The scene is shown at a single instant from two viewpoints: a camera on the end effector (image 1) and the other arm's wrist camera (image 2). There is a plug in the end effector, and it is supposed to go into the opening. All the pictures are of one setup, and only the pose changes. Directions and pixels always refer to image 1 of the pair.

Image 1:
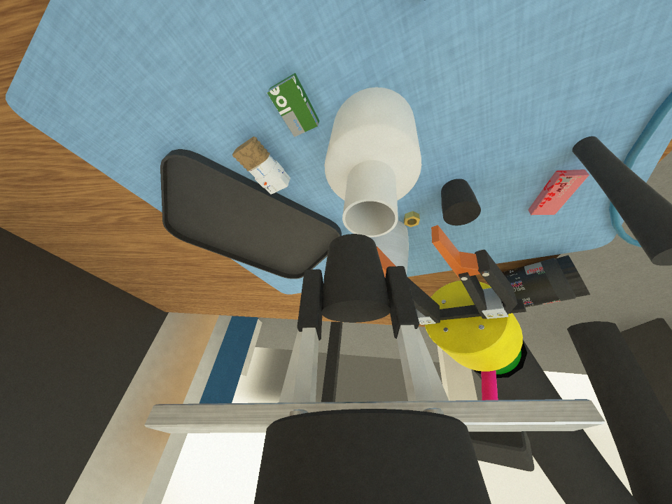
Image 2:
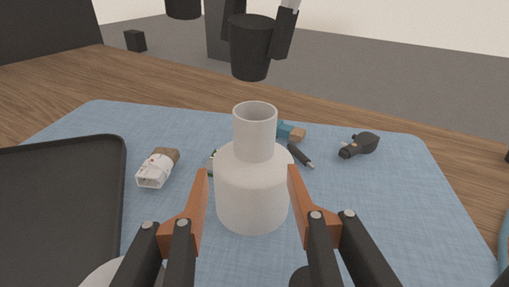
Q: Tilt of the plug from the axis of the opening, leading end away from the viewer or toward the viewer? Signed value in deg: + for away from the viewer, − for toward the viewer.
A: -3.0
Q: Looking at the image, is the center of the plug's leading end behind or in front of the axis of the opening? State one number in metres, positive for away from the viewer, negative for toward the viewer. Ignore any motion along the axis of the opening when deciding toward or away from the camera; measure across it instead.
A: -0.0040
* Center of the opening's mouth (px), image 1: [369, 219]
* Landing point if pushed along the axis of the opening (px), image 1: [355, 214]

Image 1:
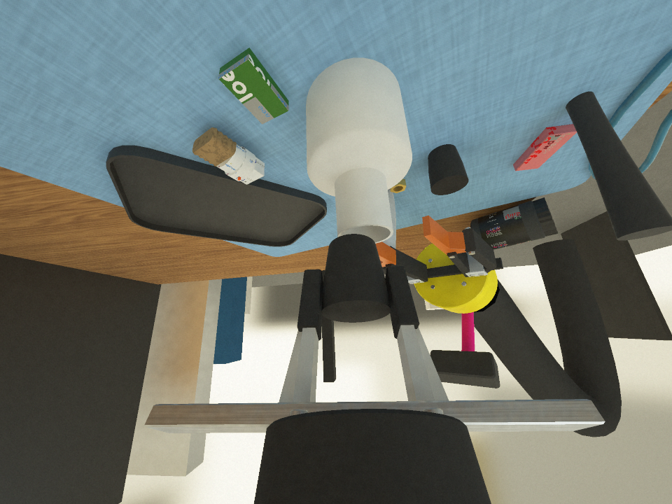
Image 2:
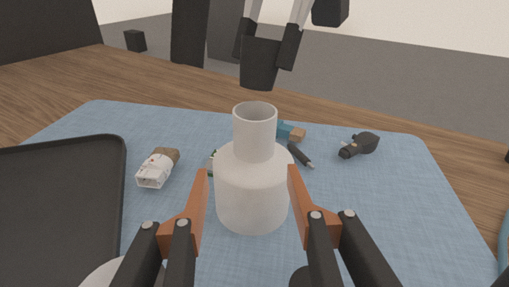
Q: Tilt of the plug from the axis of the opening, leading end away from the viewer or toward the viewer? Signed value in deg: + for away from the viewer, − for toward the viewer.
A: 14.7
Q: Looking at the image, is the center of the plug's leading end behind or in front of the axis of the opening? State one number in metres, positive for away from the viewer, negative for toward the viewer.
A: -0.0135
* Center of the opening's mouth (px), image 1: [365, 235]
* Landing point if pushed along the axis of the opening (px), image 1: [350, 228]

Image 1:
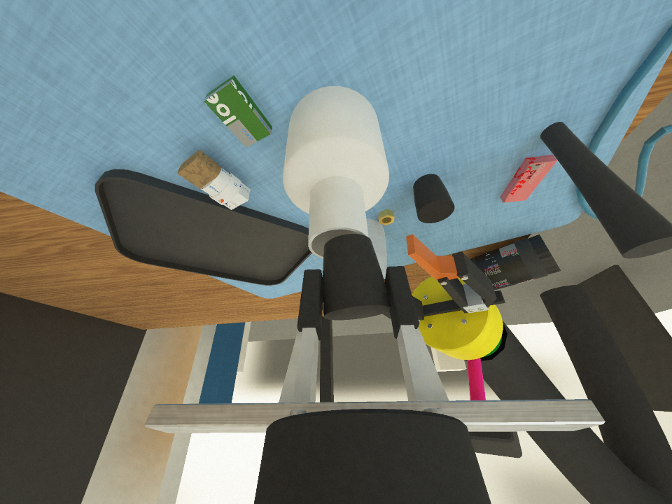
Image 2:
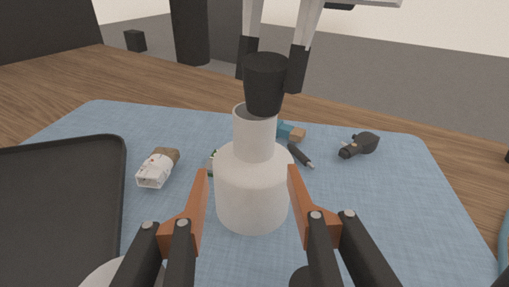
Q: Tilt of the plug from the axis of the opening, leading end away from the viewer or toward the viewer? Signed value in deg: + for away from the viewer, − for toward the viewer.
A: -5.9
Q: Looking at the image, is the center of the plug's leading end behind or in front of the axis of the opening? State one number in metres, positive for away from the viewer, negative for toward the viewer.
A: -0.0037
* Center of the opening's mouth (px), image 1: [338, 245]
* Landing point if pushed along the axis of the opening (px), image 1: [347, 241]

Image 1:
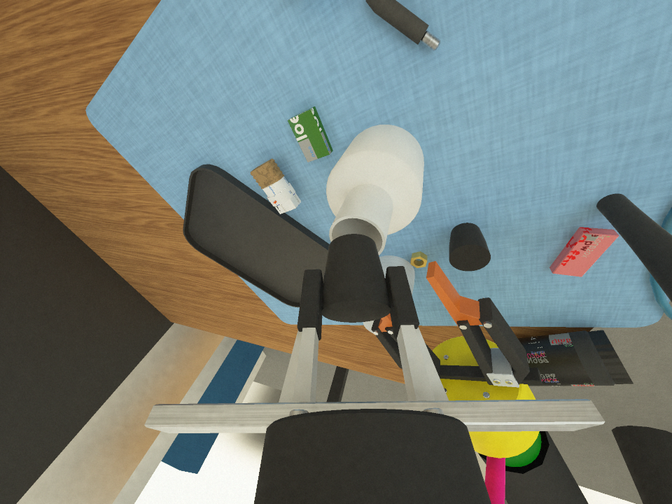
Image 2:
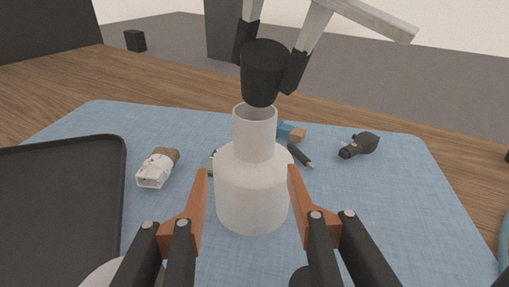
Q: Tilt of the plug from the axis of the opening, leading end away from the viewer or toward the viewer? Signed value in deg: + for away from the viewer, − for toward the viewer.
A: -10.2
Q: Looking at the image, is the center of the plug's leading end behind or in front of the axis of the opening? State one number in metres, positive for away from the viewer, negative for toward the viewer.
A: -0.0036
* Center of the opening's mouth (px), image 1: [356, 239]
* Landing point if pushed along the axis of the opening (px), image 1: [357, 234]

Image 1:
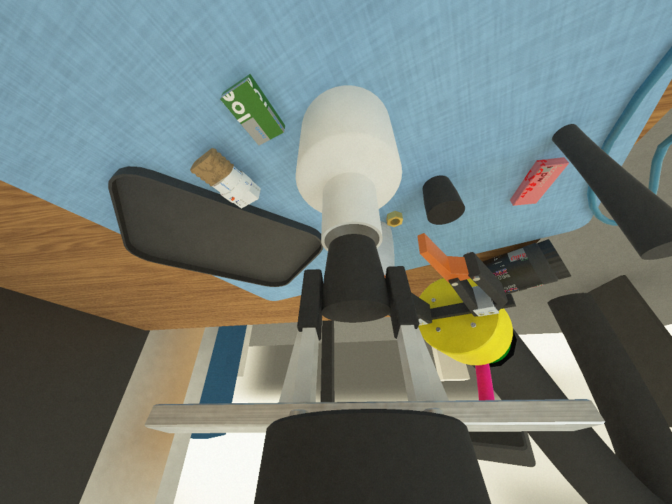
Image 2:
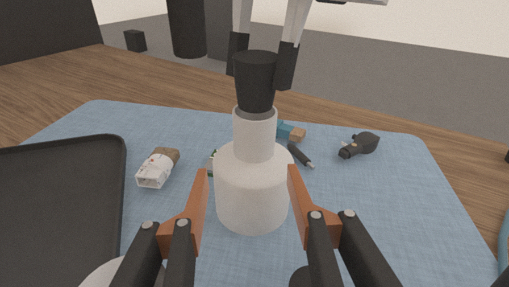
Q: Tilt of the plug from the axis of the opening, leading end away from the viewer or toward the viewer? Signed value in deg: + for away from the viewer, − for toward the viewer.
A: 0.0
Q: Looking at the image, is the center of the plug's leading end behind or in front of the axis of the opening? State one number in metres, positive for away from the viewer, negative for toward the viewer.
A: 0.0000
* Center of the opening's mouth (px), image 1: [351, 241]
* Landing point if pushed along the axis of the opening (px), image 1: [351, 241]
